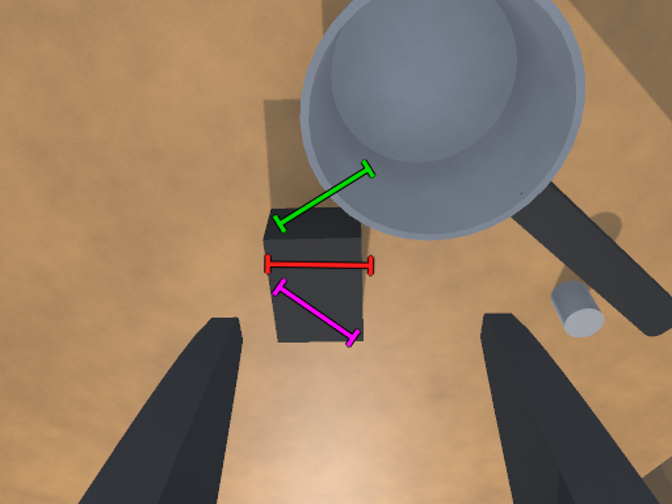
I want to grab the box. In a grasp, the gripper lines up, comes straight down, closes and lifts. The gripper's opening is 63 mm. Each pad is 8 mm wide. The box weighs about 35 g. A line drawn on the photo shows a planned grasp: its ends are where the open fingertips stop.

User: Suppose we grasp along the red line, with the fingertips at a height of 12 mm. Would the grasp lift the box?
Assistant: Yes.
